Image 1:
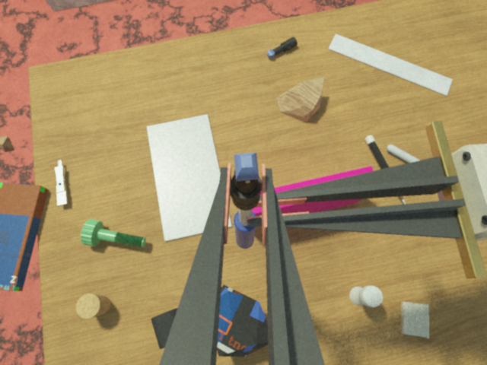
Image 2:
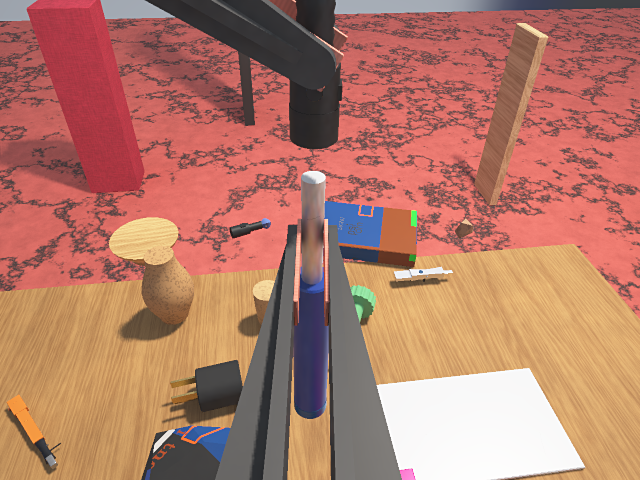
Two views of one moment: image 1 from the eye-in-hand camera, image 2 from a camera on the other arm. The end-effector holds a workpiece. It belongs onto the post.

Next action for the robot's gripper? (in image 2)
It's lined up and straight, so push it straight on.
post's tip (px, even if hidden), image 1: (245, 203)
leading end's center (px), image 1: (245, 196)
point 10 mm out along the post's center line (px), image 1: (245, 198)
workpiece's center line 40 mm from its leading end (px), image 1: (246, 165)
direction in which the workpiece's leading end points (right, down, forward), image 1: [0.00, 0.31, 0.95]
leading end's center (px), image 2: (313, 138)
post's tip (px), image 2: (313, 177)
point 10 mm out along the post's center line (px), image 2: (313, 144)
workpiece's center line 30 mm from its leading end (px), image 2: (315, 13)
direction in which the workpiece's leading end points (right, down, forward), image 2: [-0.02, 0.77, 0.64]
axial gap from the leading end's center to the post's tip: 11.9 mm
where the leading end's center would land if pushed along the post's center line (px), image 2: (313, 177)
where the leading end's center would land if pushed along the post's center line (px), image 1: (245, 203)
